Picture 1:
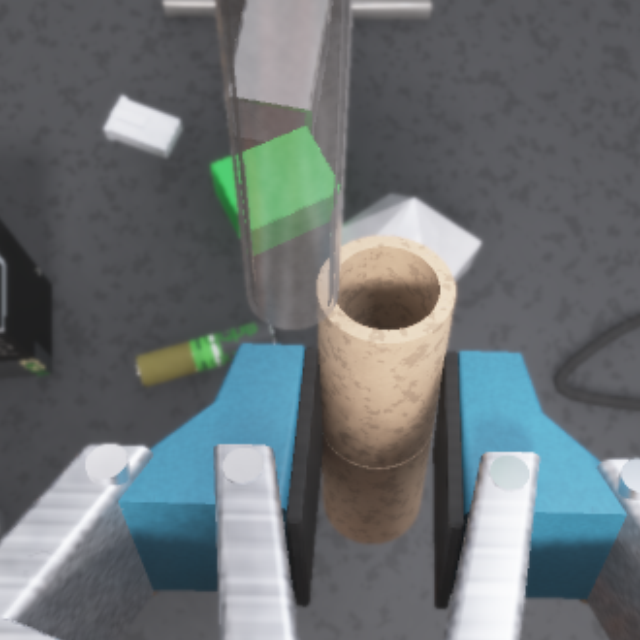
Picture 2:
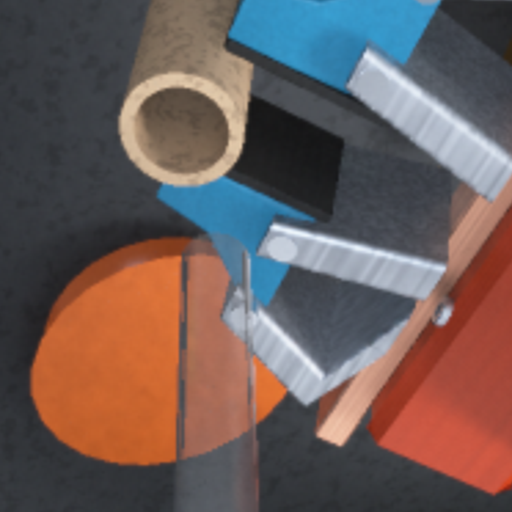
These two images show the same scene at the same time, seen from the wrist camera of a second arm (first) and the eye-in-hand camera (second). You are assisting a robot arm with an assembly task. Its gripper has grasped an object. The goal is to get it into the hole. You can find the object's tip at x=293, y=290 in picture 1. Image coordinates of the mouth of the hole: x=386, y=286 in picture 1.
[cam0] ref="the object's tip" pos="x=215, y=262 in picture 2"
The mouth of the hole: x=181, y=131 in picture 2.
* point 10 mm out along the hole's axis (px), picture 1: x=390, y=231
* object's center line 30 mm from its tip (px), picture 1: x=286, y=71
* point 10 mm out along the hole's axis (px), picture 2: x=173, y=171
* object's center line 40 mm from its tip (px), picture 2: x=216, y=466
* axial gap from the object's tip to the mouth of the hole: 11.1 mm
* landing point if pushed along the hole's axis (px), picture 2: x=222, y=216
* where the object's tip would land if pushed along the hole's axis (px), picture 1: x=296, y=351
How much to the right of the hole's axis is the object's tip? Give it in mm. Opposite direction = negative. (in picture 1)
-10.5
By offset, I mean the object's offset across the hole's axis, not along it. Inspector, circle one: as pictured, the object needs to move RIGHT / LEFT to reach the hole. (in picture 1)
Right
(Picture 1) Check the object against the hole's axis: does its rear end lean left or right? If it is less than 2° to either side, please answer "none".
none
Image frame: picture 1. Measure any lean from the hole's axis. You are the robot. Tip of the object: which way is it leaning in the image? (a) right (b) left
b
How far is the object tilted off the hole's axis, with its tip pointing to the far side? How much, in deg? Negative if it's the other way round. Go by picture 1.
5
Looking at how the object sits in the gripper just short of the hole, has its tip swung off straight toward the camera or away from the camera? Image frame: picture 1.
Its tip has swung 5° away from the camera.
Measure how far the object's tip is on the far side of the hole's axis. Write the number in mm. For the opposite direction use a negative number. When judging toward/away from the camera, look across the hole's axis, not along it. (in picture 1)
-9.6
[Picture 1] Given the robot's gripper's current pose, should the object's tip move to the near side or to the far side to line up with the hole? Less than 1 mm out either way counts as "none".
far side
